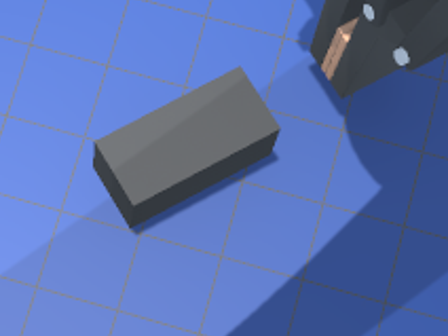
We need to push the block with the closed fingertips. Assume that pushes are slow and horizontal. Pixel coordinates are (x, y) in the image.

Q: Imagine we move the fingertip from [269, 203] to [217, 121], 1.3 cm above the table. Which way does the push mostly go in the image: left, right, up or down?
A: up

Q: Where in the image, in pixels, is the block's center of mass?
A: [184, 148]

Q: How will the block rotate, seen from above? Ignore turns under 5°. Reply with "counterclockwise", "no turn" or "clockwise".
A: counterclockwise
